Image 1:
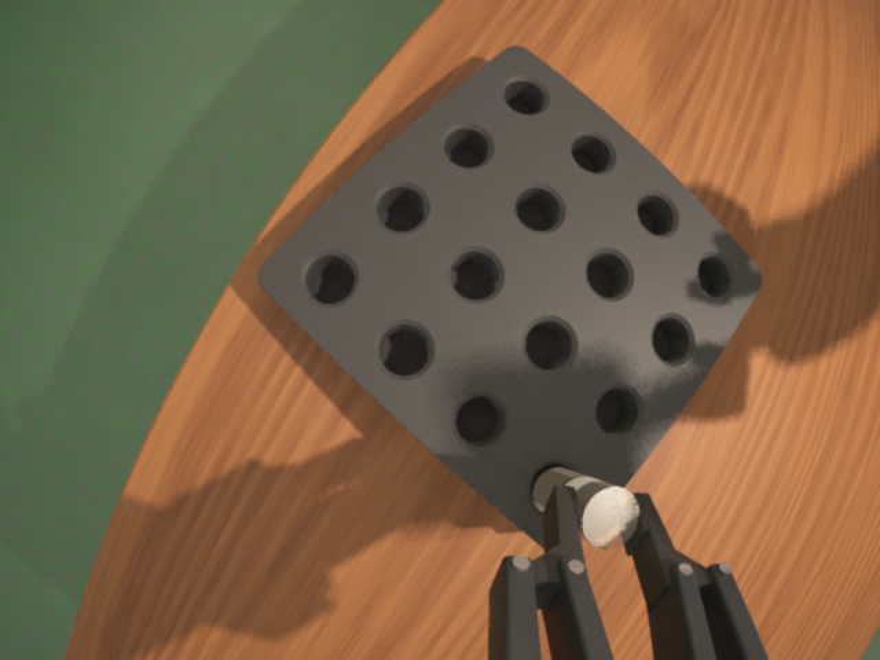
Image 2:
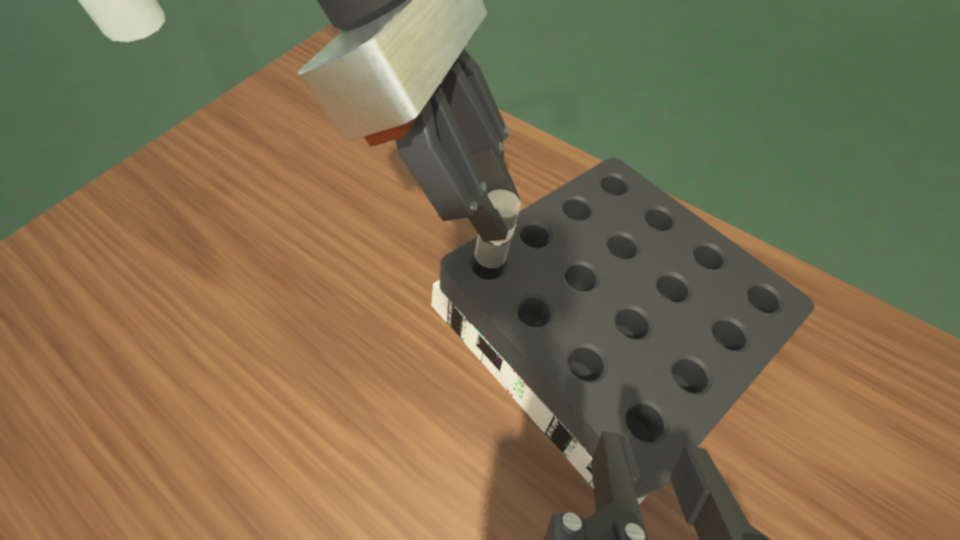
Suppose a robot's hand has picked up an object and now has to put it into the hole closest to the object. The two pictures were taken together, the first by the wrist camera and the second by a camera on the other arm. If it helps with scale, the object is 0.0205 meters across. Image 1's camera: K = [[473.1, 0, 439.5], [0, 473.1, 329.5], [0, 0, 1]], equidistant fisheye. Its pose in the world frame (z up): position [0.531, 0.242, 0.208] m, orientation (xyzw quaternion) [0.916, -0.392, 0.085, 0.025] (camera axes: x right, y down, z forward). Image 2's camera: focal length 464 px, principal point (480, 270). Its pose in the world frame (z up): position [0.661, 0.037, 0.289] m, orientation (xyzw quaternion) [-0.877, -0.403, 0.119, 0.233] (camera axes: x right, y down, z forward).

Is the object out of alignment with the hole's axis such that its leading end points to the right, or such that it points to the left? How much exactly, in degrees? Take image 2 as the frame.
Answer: Left, 2°

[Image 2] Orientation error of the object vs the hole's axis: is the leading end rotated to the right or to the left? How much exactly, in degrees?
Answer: Left, 2°

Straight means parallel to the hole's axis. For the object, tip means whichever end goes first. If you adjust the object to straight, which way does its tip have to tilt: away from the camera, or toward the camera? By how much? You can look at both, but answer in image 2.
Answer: Toward the camera, 3 degrees

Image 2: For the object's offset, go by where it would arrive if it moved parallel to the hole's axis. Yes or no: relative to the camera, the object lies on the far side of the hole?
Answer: Yes

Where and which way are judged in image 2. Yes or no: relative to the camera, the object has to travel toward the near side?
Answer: Yes
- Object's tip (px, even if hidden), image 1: (555, 491)
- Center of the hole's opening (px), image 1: (555, 488)
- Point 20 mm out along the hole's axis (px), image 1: (571, 498)
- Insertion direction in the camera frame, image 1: [-0.07, 0.12, 0.99]
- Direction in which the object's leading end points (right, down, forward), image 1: [-0.12, 0.15, 0.98]
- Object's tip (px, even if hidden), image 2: (490, 255)
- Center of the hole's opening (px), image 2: (488, 264)
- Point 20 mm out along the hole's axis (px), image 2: (491, 245)
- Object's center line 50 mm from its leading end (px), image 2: (502, 204)
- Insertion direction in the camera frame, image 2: [-0.09, 0.58, 0.81]
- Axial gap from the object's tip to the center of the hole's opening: 7 mm
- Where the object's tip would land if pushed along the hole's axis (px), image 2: (489, 262)
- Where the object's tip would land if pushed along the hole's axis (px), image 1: (550, 488)

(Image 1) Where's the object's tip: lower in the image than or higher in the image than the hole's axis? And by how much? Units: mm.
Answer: 0 mm
